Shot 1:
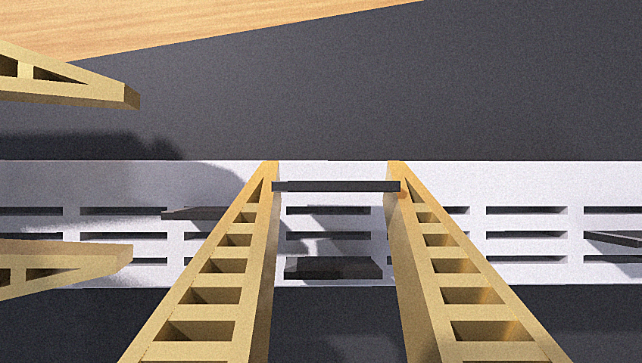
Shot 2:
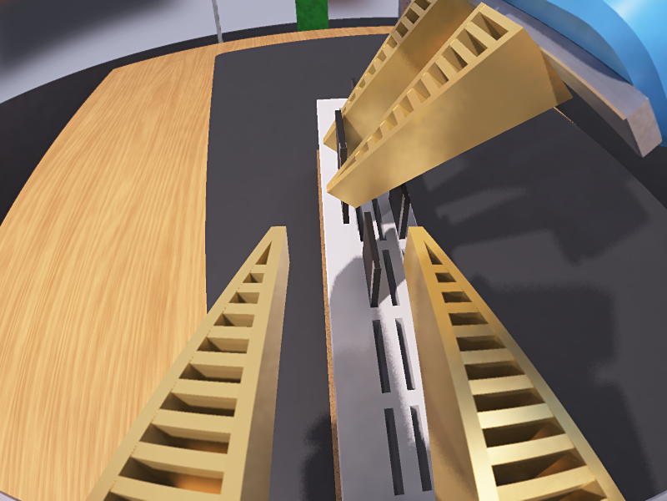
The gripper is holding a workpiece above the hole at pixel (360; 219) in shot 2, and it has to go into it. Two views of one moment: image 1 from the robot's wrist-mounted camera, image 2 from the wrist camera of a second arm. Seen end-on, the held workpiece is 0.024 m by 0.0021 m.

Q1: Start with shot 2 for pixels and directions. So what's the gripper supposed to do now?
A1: Shift the workpiece 6.4 mm right and 0.7 mm farther from the camera. Then guide it straight in.
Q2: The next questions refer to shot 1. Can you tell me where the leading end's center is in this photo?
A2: (330, 188)
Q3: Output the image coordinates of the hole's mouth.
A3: (328, 210)
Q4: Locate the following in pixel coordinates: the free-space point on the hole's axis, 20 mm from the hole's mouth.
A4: (333, 215)
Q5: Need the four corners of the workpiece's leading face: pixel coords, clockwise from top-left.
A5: (285, 184), (375, 184), (375, 192), (285, 192)
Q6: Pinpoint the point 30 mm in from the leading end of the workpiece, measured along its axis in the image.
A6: (335, 186)
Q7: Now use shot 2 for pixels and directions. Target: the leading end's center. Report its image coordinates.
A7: (343, 201)
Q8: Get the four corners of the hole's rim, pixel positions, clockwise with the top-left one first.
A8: (354, 199), (360, 199), (367, 241), (360, 241)
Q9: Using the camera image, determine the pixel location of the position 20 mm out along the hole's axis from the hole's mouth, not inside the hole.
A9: (361, 178)
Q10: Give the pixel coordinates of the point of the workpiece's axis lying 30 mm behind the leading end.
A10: (340, 132)
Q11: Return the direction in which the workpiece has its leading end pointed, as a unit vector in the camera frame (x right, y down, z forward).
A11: [0.05, 0.65, 0.76]
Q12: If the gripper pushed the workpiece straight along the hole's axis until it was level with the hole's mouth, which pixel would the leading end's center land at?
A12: (343, 220)
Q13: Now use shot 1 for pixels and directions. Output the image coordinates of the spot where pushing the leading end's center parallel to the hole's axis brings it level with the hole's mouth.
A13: (328, 188)
